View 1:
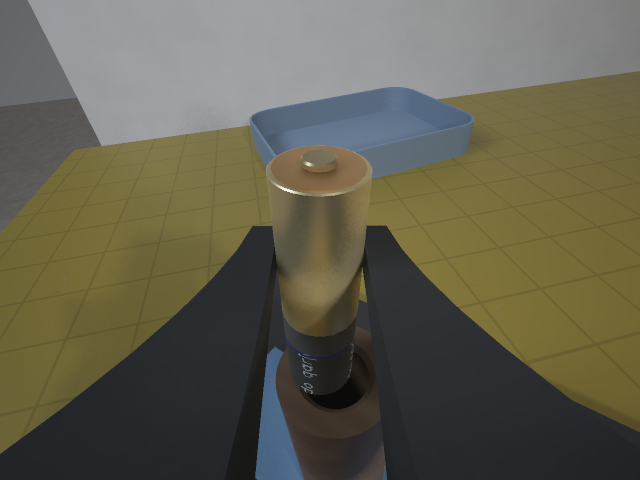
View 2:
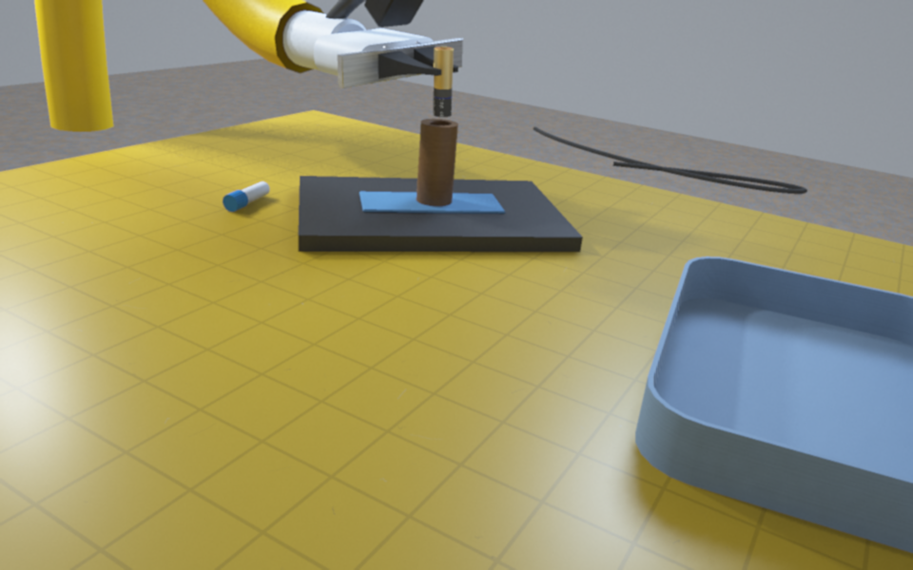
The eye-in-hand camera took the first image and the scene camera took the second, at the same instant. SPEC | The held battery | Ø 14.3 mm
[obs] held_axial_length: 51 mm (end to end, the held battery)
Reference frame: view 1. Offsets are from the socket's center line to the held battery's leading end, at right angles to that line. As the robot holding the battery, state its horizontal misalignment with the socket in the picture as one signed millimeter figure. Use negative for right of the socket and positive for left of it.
+3.4 mm
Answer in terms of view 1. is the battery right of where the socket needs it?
no
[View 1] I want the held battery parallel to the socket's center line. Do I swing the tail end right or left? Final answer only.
Left
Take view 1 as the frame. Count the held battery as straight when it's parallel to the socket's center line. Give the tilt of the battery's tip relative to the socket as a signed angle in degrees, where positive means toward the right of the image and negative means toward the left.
-4°
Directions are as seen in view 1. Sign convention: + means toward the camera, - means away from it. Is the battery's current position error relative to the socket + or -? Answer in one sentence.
The error is +.
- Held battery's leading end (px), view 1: x=320, y=365
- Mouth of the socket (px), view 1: x=335, y=372
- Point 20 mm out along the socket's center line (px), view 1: x=331, y=321
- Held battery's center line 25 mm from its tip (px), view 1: x=320, y=291
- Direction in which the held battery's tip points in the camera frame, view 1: [-0.01, 0.77, 0.63]
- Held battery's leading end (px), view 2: x=442, y=115
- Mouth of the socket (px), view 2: x=439, y=122
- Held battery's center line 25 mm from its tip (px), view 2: x=443, y=82
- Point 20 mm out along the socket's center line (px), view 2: x=441, y=96
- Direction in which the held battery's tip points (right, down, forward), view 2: [-0.03, 0.89, 0.46]
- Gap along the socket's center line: 5.3 mm
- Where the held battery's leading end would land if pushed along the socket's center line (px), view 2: x=441, y=122
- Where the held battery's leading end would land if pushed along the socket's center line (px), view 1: x=321, y=376
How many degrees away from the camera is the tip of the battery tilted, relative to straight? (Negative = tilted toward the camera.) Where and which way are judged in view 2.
3°
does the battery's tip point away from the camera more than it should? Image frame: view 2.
yes
